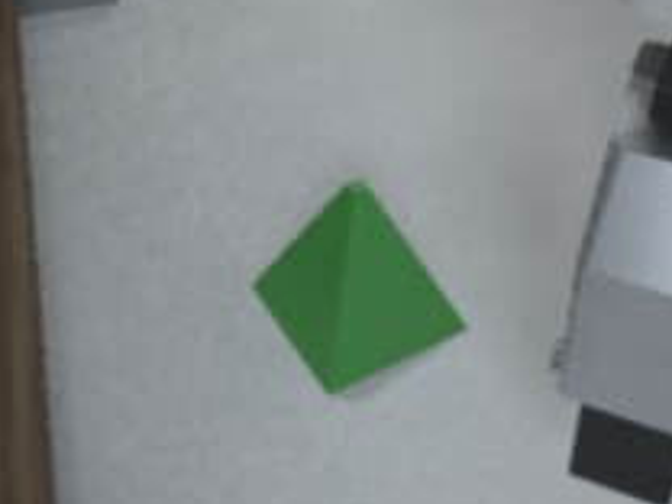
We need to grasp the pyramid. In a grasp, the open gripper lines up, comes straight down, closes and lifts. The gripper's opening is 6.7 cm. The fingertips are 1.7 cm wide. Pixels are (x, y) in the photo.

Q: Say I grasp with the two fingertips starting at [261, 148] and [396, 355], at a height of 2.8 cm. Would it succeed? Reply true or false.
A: true
